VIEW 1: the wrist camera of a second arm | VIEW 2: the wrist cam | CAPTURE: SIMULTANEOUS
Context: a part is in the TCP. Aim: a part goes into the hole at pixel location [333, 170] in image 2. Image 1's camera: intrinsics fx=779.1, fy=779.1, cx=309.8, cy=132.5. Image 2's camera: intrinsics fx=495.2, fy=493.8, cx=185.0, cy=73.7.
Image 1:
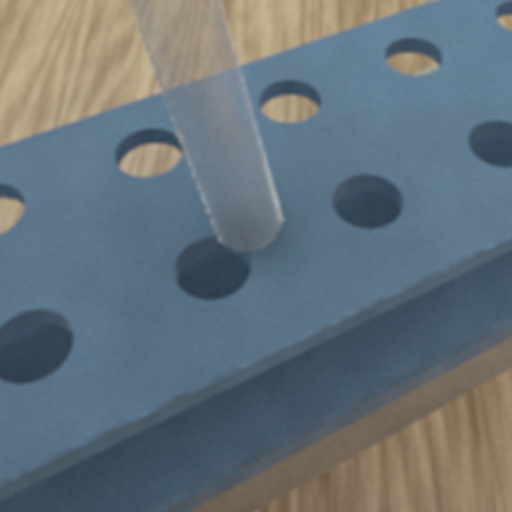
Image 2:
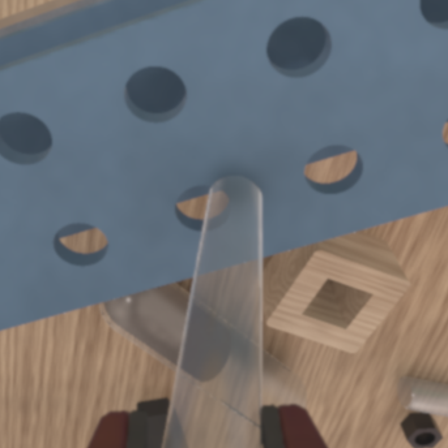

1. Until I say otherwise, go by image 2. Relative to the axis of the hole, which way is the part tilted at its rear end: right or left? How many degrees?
left, 7 degrees

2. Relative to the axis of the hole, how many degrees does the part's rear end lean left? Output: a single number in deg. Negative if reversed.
7

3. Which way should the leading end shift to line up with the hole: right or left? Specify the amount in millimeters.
right, 20.5 mm

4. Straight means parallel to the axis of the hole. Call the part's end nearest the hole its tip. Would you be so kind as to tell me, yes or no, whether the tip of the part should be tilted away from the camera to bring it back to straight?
No

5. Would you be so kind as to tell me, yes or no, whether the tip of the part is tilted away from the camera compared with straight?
Yes

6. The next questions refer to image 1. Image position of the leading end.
(249, 227)

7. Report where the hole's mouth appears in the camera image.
(367, 200)

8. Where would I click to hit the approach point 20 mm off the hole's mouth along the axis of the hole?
(375, 113)

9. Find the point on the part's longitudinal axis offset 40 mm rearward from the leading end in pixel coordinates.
(181, 19)

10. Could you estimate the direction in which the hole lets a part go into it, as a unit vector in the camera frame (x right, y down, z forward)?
[0.00, 0.71, 0.71]

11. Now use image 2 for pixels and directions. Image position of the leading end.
(235, 196)

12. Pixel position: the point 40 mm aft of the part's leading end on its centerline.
(219, 371)

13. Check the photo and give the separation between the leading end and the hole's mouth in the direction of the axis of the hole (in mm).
2.5 mm

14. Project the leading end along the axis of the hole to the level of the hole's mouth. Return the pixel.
(234, 189)

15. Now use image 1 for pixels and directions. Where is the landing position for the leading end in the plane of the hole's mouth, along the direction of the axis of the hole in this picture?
(250, 236)

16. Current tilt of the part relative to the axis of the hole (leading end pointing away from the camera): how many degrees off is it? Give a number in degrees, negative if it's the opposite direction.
-2

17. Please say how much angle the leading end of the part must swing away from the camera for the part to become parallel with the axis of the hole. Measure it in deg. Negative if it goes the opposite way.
2
